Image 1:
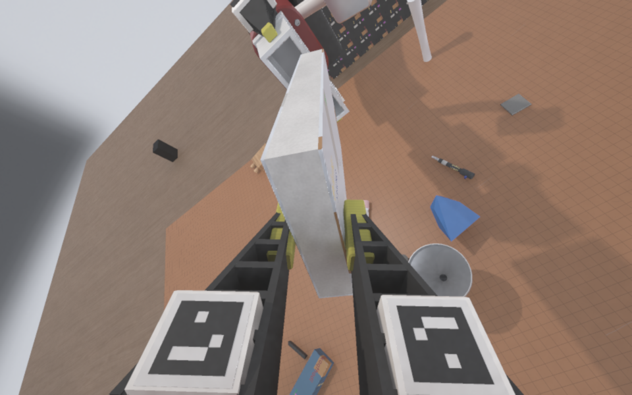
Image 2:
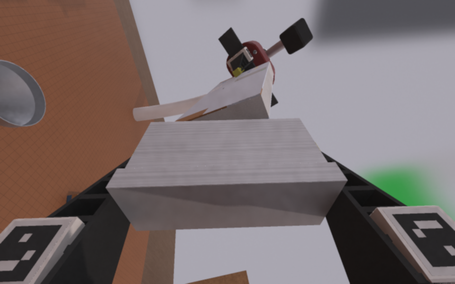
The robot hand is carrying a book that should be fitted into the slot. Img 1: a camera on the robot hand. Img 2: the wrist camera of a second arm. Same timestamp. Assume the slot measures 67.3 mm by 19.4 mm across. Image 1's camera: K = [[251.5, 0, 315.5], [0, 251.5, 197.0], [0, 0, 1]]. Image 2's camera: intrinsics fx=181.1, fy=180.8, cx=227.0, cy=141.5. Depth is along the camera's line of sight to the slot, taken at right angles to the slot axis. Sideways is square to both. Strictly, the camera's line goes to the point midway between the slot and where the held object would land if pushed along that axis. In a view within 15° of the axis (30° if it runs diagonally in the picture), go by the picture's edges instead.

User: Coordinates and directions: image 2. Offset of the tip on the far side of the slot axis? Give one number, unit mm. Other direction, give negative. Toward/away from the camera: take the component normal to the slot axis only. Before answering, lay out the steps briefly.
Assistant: Image 2: tip at (214, 123), slot at (226, 140)
Image 1: tip at (322, 101), slot at (309, 88)
Let g be the gap along the axis, d the offset away from image 2's camera, and s the offset to the right in image 2
s ≈ -6.9 mm
In image 2 it looks 10.3 mm out along the axis: 0.62 g - 0.78 d - 0.04 s = 10.3
In image 1 it looks 3.2 mm across the axis (right is positive): -0.98 d - 0.22 s = 3.2
Solving: g = 14.0 mm, d = -1.7 mm
Answer: -1.7
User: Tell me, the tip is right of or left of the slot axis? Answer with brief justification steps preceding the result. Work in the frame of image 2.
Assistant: Tip at (214, 123), slot at (226, 140)
Gap along the axis ≈ 14.0 mm
Pushed straight in, it lands at (213, 137)
Its miss has a component of 12.9 px left
Scale that way ≈ 1.86 px/mm
Offset = 12.9 / 1.86 = 6.9 mm
Answer: left
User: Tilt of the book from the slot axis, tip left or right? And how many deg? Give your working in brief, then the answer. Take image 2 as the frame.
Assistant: Tip at (214, 123)
50 mm back along its center line: (231, 98)
If it were straight, that would be at (216, 89)
The difference has a component of 15.9 px right
At about 1.22 px/mm, that's 15.9 / 1.22 = 13.0 mm
Its rear end leans asin(13.0 / 50) = 15° that way, so its tip points left
Answer: left, 15°
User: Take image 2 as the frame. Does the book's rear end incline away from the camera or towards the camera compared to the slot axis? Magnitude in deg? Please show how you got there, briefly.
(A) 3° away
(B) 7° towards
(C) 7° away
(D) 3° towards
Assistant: Tip at (214, 123)
50 mm back along its center line: (231, 98)
If it were straight, that would be at (216, 89)
The difference has a component of 7.1 px away from the camera
At about 1.15 px/mm, that's 7.1 / 1.15 = 6.2 mm
Its rear end leans asin(6.2 / 50) = 7° that way, so its tip points towards the camera
Answer: C
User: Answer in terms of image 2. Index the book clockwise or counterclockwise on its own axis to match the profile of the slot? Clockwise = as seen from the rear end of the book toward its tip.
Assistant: counterclockwise
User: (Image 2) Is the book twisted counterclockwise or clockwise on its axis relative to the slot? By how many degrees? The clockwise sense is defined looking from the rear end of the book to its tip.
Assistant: clockwise, 24°
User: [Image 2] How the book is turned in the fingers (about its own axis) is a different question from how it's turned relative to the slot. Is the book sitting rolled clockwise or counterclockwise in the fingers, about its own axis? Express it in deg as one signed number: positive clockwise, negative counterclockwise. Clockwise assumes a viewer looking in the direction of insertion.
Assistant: -13
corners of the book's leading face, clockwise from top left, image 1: (300, 54), (323, 48), (340, 139), (321, 143)
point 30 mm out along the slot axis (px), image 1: (320, 106)
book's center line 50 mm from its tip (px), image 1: (321, 131)
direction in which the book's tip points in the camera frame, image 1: [0.03, -0.63, 0.78]
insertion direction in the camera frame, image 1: [-0.24, -0.70, 0.67]
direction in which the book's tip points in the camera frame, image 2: [-0.23, 0.50, -0.83]
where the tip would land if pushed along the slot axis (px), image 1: (317, 93)
